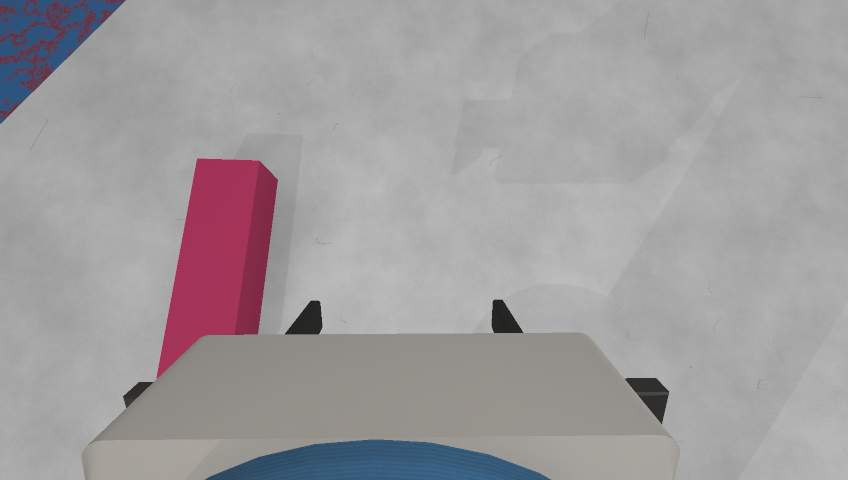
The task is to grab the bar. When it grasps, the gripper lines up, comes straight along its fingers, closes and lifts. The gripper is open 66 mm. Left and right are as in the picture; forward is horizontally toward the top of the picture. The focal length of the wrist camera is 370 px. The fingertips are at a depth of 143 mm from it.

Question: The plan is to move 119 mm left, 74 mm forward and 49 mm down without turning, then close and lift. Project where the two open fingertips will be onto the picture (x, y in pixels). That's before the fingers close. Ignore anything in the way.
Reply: (137, 182) and (256, 182)

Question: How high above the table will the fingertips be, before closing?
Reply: 53 mm

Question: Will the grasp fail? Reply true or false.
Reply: true

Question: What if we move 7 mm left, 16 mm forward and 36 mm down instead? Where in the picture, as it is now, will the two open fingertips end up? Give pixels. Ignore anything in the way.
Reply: (327, 284) and (461, 284)

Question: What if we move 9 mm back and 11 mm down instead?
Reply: (327, 337) and (487, 336)

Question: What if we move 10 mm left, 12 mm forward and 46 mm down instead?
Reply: (327, 293) and (455, 293)

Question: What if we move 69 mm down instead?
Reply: (352, 318) and (469, 317)

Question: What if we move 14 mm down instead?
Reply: (329, 315) and (485, 314)

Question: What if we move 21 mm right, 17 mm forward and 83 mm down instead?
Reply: (392, 290) and (499, 289)

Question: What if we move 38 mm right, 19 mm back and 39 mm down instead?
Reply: (420, 358) and (558, 357)

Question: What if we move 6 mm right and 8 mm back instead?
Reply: (335, 335) and (508, 334)
